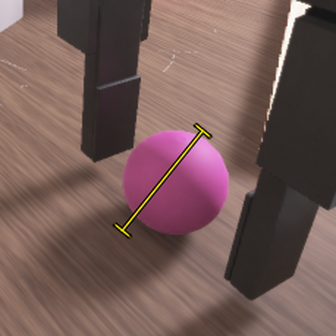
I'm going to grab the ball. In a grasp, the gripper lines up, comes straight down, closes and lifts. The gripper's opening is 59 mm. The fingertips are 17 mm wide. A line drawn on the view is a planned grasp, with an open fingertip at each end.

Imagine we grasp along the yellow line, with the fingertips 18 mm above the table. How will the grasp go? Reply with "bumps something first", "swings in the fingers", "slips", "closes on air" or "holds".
holds
